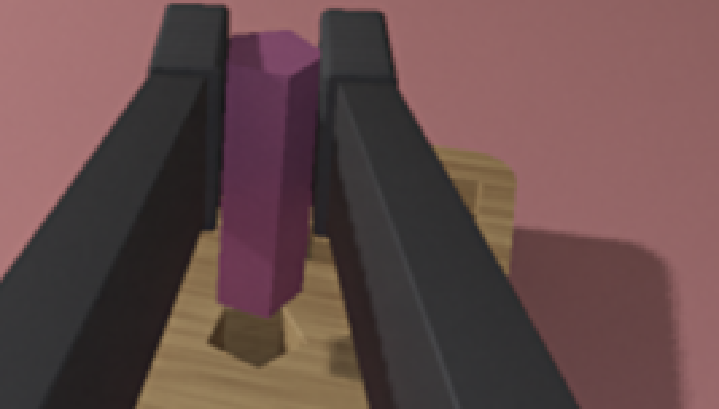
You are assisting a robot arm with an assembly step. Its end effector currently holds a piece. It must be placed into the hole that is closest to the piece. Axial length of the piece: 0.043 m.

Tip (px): x=255, y=288
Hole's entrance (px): x=255, y=333
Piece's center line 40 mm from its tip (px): x=271, y=69
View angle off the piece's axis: 50°
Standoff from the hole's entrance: 1.07 cm
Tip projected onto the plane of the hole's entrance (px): x=252, y=338
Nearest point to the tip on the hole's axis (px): x=259, y=283
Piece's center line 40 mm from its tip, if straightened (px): x=268, y=65
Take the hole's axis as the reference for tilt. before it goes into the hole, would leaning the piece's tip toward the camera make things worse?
no
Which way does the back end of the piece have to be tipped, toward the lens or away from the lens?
Away from the lens
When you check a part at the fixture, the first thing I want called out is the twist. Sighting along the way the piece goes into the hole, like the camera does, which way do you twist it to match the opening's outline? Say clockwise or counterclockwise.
clockwise
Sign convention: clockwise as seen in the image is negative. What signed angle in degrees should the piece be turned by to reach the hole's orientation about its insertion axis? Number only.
-13
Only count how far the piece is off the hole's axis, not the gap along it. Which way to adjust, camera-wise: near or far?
Far.
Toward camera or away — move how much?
1.4 mm away from the camera.
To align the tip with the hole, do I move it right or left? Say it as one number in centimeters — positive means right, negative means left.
0.05
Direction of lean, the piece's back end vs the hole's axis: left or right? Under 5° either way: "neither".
neither
